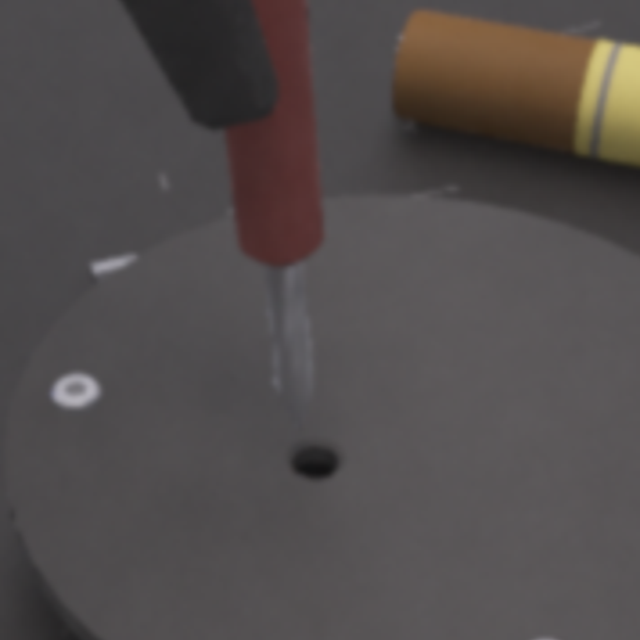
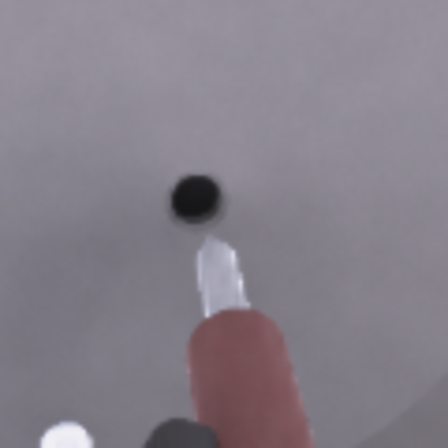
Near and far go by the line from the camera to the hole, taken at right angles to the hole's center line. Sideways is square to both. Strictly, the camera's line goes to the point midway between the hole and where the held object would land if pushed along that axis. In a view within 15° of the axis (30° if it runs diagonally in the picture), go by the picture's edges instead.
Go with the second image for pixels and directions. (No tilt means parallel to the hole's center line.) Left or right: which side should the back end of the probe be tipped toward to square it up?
Right

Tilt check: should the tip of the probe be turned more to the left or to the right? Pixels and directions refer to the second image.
left

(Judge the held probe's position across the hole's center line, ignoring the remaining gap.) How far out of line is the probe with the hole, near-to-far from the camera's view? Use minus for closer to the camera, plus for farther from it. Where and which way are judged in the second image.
+2.3 mm

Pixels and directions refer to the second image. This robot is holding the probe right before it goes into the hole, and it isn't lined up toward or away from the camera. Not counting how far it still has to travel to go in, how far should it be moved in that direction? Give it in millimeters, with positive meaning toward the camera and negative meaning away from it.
+2.3 mm

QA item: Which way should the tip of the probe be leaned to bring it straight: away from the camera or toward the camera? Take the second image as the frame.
The tip should be leaned 3° away from the camera.
